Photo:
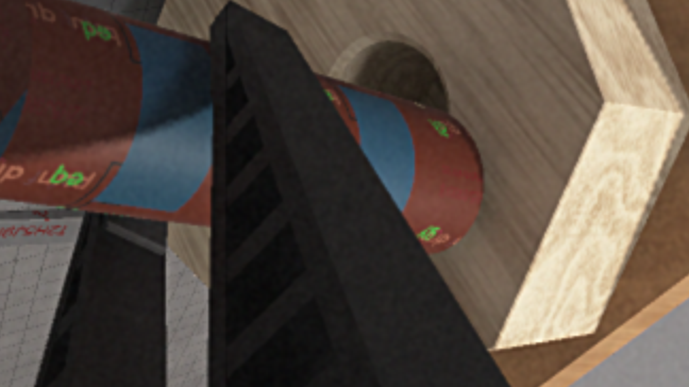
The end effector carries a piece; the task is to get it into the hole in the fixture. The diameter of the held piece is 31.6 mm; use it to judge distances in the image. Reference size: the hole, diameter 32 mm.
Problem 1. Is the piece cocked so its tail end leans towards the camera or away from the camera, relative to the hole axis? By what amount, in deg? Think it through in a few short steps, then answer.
Tip at (418, 178)
50 mm back along its center line: (260, 144)
If it were straight, that would be at (259, 173)
The difference has a component of 0.5 px away from the camera
At about 3.92 px/mm, that's 0.5 / 3.92 = 0.1 mm
Its tail end leans asin(0.1 / 50) = 0° that way
=> 0°
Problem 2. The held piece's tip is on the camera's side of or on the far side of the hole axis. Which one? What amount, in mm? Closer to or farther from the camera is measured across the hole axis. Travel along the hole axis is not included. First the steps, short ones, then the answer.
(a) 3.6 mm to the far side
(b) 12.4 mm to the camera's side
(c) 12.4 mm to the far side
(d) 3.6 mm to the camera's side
Tip at (418, 178), hole at (382, 108)
Gap along the axis ≈ 3.3 mm
Pushed straight in, it lands at (427, 179)
Its miss has a component of 46.1 px towards the camera
Scale that way ≈ 3.72 px/mm
Offset = 46.1 / 3.72 = 12.4 mm
=> b
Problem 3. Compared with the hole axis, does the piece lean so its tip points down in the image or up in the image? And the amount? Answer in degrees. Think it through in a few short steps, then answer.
Tip at (418, 178)
50 mm back along its center line: (260, 144)
If it were straight, that would be at (259, 173)
The difference has a component of 28.2 px up in the image
At about 5.52 px/mm, that's 28.2 / 5.52 = 5.1 mm
Its tail end leans asin(5.1 / 50) = 6° that way, so its tip points down in the image
=> 6° down
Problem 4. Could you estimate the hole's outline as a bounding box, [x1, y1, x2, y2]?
[328, 40, 441, 178]
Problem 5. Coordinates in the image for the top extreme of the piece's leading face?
(423, 106)
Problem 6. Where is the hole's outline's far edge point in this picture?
(328, 105)
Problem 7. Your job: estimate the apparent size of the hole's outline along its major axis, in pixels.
139
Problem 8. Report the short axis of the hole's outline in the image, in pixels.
113
